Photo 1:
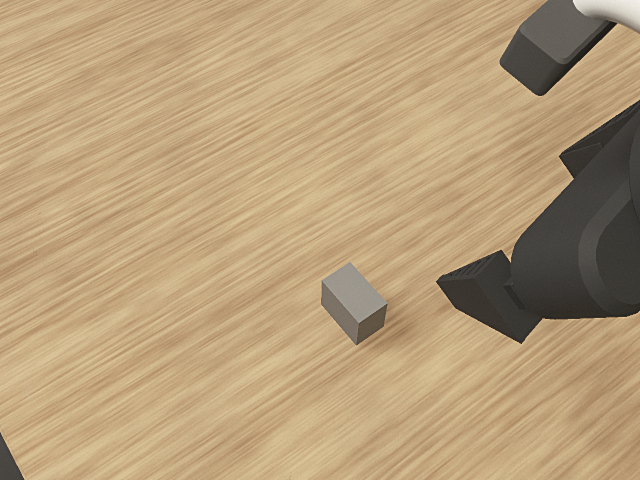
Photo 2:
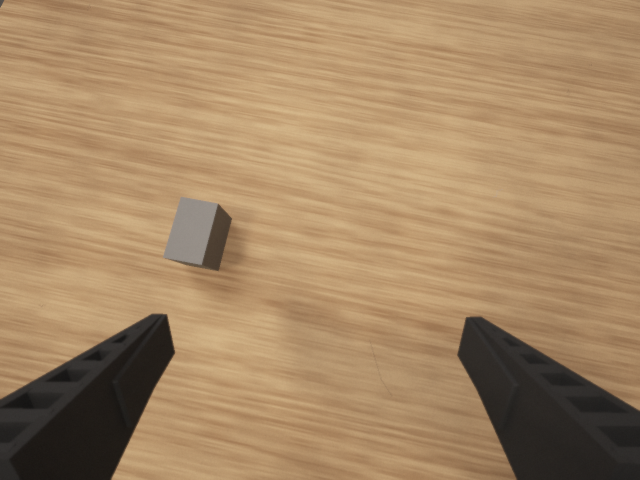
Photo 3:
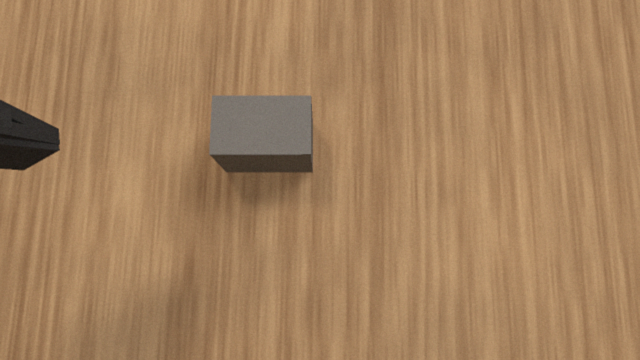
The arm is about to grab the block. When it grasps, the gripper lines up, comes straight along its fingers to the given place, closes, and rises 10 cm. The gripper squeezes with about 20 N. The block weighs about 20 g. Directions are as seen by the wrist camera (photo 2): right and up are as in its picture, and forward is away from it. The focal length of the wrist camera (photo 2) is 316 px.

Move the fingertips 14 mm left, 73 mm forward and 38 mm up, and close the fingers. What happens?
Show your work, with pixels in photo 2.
Open fingertips: [205, 234] and [383, 236]
Their height above the table: 11 mm
Way in: a finger hits the block at [190, 262].
Answer: A finger hits the block on the way in.

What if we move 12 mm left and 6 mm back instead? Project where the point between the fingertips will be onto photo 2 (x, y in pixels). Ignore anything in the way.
[281, 339]

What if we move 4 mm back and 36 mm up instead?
[316, 238]

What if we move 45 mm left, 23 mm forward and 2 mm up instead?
[216, 313]

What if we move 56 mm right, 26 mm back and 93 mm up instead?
[511, 38]
